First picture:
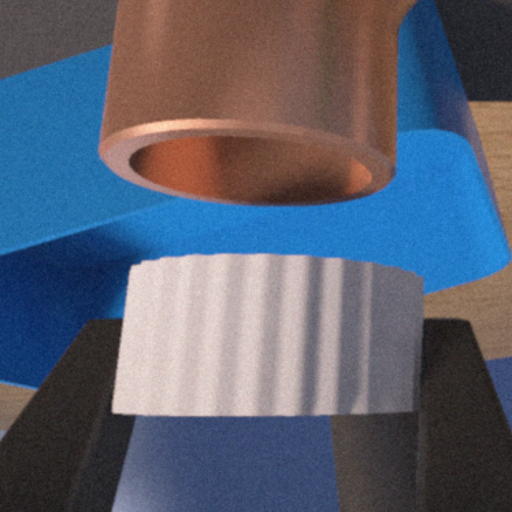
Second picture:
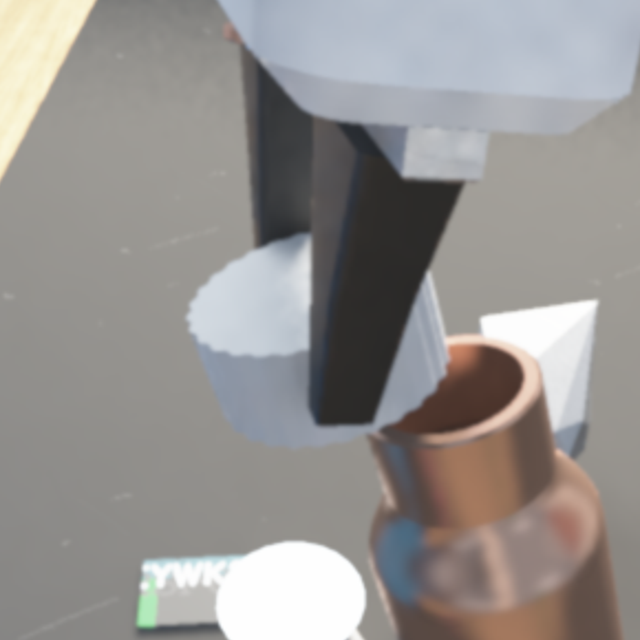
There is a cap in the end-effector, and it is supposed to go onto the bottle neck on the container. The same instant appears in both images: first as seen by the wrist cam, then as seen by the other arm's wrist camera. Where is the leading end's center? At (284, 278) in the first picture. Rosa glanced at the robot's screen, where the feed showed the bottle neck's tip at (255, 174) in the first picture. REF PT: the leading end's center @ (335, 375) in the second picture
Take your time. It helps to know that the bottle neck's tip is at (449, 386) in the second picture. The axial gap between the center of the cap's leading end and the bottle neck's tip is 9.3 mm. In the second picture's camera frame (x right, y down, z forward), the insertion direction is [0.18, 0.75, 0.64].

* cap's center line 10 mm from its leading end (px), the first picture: (278, 355)
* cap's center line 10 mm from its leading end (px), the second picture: (318, 323)
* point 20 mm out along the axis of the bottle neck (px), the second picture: (423, 285)
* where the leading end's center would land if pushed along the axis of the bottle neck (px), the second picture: (350, 420)
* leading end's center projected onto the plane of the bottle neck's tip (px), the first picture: (287, 211)

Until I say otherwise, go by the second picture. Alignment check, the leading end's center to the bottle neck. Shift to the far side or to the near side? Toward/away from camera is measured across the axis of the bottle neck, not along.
far side

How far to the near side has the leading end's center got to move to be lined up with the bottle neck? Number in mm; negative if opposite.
-1.6

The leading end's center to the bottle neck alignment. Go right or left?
right

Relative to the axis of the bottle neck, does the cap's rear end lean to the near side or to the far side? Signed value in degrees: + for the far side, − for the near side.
+1

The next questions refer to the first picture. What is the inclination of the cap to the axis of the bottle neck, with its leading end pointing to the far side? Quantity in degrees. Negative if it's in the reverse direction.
0
